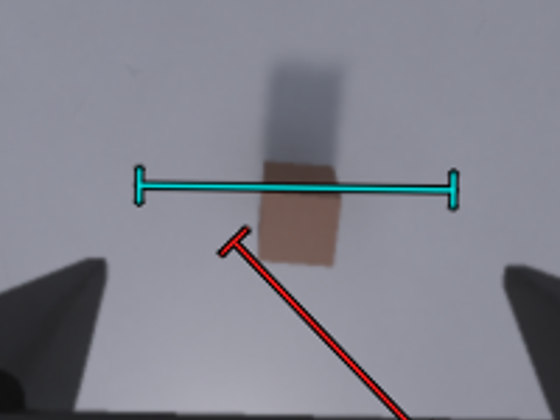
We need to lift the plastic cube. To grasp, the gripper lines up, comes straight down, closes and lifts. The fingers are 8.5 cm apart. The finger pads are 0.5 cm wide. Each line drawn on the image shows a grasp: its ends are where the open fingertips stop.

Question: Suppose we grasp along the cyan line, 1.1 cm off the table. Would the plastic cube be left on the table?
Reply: No
